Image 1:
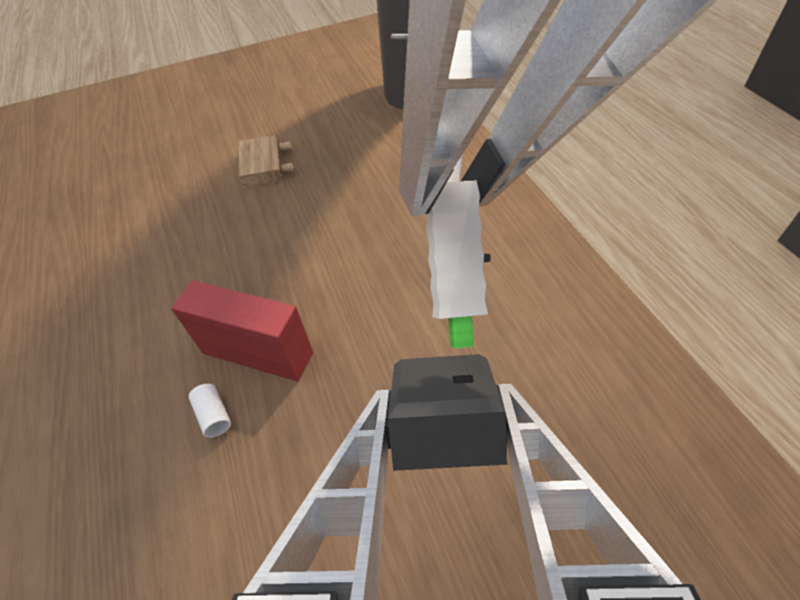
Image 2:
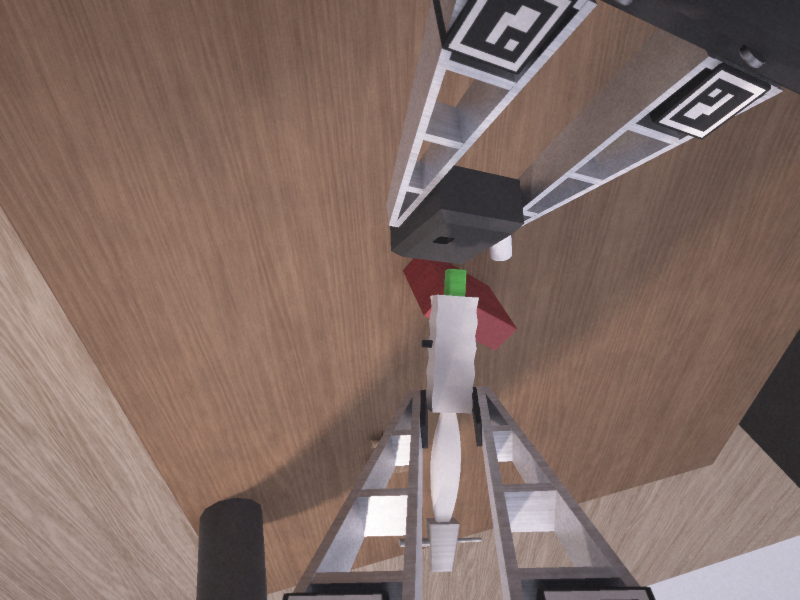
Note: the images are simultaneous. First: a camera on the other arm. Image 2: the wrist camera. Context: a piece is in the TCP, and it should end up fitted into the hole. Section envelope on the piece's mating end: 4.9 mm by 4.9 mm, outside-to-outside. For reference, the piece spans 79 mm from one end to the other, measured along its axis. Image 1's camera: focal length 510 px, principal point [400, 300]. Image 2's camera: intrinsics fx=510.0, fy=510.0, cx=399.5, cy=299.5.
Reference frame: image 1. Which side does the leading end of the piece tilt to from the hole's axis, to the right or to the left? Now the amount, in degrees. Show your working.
Leading end at [461, 346]
30 mm back along its center line: [452, 218]
If it were straight, that would be at [454, 217]
The difference has a component of 2.3 px to the left
At about 4.46 px/mm, that's 2.3 / 4.46 = 0.5 mm
Its back end leans asin(0.5 / 30) = 1° that way, so its leading end points to the right
Answer: Right, 1°
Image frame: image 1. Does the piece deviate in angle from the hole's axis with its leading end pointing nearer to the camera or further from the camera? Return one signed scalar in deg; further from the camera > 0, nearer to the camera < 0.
-13
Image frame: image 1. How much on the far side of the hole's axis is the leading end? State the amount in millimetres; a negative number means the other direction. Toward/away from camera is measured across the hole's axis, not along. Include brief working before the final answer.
Image 1: leading end at [461, 346], hole at [463, 378]
Image 2: leading end at [455, 270], hole at [443, 240]
Let g be the gap along the axis, d the offset away from image 1's camera, and s the offset to the right in image 1
s ≈ 0.2 mm
In image 1 it looks 7.5 mm out along the axis: 0.91 g + 0.41 d = 7.5
In image 2 it looks 2.8 mm across the axis (right is positive): -0.57 d - 0.82 s = 2.8
Solving: g = 10.6 mm, d = -5.2 mm
Answer: -5.2
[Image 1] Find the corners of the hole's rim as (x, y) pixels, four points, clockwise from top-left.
[452, 375], [472, 374], [474, 382], [453, 383]
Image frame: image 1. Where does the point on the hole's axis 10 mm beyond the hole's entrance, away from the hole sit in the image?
[460, 341]
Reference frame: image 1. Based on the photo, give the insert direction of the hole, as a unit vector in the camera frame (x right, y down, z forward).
[0.08, 0.96, 0.26]
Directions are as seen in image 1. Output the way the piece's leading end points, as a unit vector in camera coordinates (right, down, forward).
[0.08, 1.00, 0.04]
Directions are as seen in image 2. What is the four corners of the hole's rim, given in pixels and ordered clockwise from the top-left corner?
[431, 242], [440, 236], [455, 238], [446, 244]
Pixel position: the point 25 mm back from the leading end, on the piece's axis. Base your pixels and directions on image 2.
[450, 362]
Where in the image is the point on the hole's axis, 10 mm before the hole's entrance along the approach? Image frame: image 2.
[445, 274]
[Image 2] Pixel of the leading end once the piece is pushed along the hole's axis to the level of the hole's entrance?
[453, 234]
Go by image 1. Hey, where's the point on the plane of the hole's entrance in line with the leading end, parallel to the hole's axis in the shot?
[464, 387]
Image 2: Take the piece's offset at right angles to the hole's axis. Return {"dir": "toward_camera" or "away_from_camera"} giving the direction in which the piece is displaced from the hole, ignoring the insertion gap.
{"dir": "toward_camera"}
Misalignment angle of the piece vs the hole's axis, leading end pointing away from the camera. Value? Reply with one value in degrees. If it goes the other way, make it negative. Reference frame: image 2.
-11
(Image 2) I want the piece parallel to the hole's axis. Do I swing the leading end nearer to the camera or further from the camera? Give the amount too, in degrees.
Further, 11°
